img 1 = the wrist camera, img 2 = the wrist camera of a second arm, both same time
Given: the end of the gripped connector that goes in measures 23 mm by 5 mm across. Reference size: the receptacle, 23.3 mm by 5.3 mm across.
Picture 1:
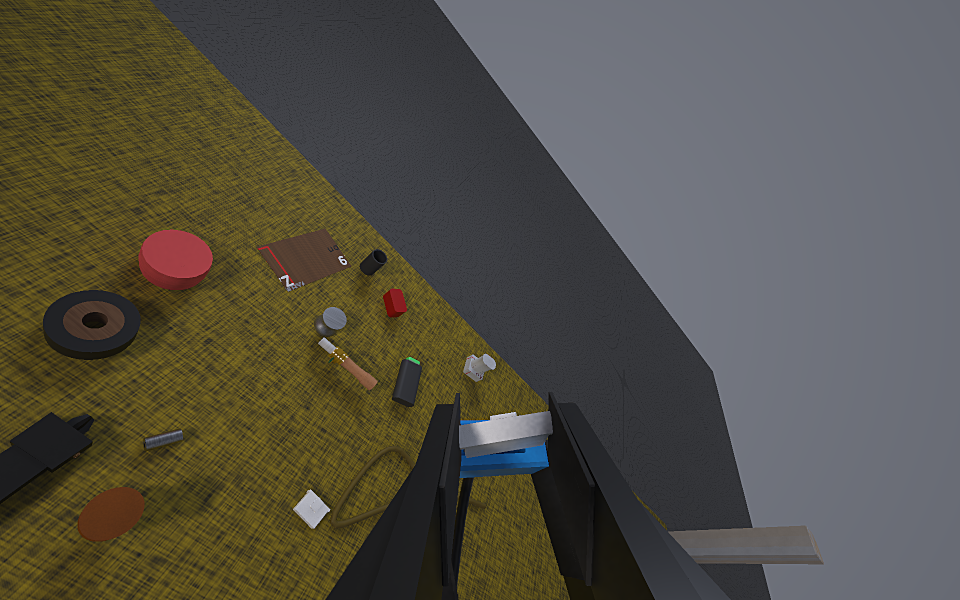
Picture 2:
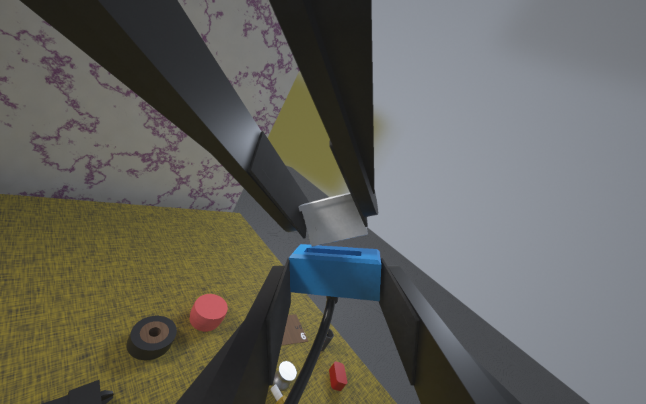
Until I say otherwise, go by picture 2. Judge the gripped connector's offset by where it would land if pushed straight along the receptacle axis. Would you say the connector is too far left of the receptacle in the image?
No

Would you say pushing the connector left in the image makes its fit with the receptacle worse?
No

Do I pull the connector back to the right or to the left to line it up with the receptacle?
left

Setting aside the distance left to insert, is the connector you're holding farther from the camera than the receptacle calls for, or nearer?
Nearer

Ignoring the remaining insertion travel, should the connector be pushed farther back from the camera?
Yes.

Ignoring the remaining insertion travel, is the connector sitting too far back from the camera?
No.

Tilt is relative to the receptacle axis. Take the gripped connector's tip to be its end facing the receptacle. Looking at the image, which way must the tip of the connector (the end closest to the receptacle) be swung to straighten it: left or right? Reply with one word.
left

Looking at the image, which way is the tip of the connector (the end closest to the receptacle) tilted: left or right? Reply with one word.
right

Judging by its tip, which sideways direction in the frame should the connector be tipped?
Left

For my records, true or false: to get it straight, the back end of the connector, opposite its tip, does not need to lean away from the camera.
True
